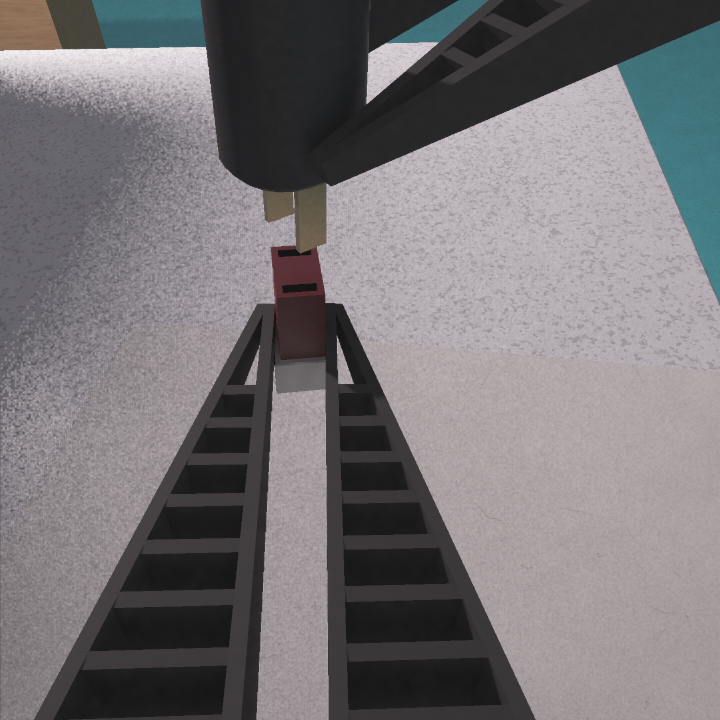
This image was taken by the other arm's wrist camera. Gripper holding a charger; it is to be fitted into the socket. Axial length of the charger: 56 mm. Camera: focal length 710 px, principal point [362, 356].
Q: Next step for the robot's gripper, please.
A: Twist the charger 26° clockwise, as seen from its rear end. Then push it straight in.
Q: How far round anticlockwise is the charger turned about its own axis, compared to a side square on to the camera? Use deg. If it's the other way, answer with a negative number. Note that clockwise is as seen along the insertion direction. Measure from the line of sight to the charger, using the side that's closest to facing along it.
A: +30
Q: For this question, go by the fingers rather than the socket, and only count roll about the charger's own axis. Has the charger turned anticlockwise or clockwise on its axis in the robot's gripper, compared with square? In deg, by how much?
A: 0°
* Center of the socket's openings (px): [297, 269]
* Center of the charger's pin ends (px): [295, 232]
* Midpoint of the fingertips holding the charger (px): [277, 137]
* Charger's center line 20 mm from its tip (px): [291, 144]
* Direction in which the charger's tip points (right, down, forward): [-0.03, 0.71, 0.70]
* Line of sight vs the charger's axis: 55°
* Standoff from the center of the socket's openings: 0.010 m
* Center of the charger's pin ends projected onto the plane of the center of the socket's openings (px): [296, 269]
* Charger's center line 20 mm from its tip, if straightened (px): [291, 144]
